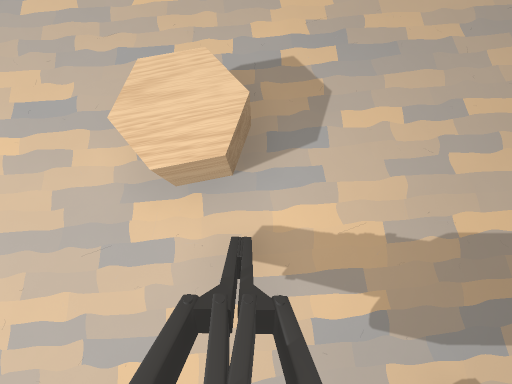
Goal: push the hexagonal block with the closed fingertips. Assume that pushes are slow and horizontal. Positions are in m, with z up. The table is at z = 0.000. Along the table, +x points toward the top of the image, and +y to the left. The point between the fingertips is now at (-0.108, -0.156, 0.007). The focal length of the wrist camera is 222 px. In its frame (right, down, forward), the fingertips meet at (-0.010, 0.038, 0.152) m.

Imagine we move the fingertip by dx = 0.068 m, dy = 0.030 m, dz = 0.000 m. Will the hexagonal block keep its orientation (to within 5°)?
Yes.

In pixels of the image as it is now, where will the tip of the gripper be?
(202, 153)

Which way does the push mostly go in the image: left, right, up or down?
up

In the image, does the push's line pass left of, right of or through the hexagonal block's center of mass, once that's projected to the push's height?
Through it
